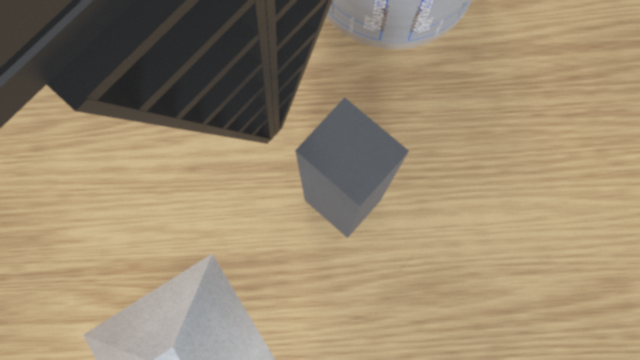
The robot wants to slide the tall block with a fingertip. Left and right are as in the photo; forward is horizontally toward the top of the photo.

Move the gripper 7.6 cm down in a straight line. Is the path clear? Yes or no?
No
